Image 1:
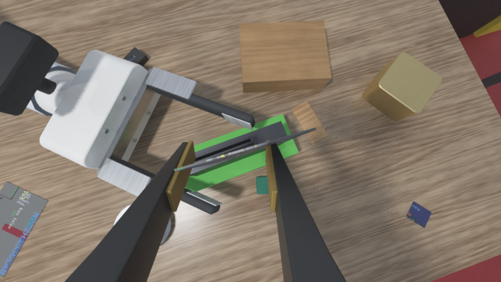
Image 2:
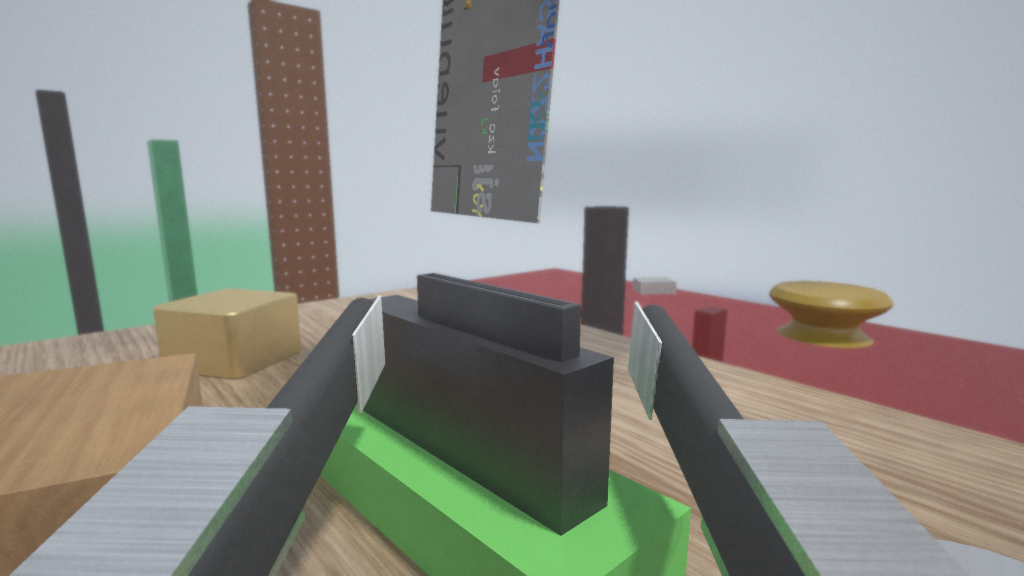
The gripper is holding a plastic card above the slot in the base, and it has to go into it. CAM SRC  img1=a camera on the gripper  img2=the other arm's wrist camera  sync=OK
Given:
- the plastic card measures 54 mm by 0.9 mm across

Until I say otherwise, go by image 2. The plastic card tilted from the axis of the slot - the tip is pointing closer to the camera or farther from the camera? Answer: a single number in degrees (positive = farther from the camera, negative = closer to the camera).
-2.6
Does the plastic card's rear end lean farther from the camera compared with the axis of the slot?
yes
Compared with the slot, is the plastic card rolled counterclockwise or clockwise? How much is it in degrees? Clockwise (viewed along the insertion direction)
clockwise, 3.8°
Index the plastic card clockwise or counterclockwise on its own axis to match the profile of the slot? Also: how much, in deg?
counterclockwise, 3.8°
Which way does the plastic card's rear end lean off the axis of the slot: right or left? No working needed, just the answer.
right
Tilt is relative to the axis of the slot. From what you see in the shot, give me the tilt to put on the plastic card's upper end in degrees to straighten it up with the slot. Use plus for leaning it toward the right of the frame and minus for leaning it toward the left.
-4.7°
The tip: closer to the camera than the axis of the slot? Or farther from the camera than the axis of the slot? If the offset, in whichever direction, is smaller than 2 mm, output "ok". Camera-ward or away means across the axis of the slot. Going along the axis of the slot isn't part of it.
farther
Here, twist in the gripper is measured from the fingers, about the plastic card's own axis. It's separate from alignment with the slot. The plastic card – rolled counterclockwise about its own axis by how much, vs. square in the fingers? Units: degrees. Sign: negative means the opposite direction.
16.6
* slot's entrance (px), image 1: (220, 150)
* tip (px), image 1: (244, 153)
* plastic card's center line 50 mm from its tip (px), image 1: (245, 151)
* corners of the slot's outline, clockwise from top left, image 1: (188, 160), (249, 138), (250, 140), (189, 163)
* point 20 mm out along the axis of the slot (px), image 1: (217, 147)
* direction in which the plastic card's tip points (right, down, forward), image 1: [-0.04, 0.08, 1.00]
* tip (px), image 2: (478, 216)
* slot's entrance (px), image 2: (488, 287)
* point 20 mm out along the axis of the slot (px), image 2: (487, 212)
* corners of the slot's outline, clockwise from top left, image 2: (427, 274), (432, 274), (566, 303), (560, 304)
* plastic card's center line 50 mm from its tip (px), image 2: (490, 39)
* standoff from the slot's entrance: 17 mm
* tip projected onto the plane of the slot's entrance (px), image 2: (478, 274)
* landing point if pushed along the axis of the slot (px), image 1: (244, 156)
